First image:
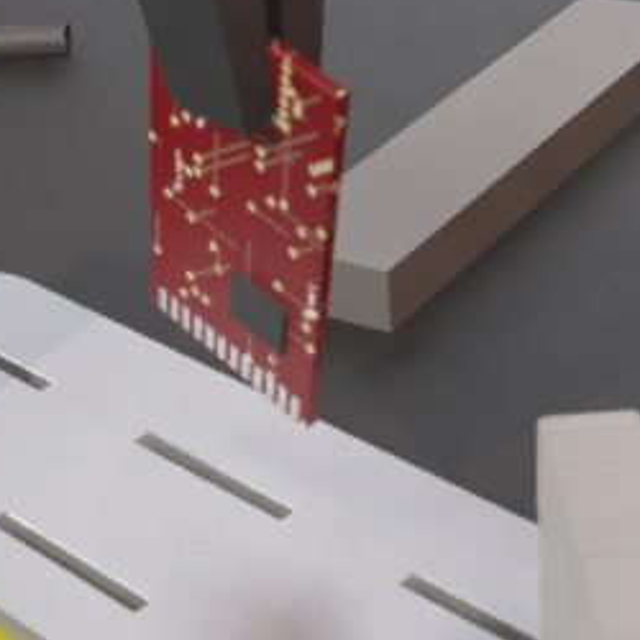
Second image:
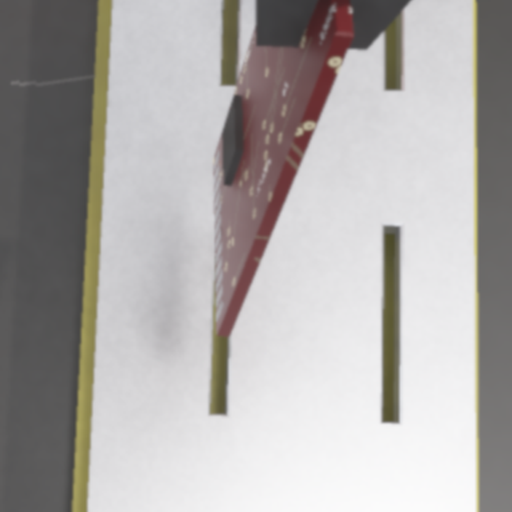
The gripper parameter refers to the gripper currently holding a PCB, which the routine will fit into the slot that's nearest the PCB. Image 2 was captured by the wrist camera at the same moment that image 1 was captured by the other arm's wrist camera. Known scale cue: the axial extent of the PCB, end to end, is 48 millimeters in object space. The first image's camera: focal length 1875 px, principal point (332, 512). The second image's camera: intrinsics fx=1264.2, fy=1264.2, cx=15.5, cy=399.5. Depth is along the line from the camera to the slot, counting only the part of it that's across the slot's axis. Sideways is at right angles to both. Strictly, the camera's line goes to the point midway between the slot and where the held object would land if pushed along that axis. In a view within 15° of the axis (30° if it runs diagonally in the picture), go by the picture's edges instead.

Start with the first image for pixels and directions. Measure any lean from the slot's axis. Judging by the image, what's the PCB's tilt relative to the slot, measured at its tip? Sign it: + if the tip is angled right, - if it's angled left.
-6°

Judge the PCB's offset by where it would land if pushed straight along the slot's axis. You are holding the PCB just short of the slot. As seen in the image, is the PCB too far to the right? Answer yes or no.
Yes

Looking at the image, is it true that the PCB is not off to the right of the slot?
No

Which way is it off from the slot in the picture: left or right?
Right

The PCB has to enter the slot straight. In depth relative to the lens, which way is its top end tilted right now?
Toward the lens

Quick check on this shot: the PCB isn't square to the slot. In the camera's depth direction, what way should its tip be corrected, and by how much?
Toward the camera, 19°

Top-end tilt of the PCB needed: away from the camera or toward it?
The top end needs tilting 19° away from the camera.

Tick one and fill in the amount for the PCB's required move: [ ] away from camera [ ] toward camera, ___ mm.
Away from camera, 2.3 mm
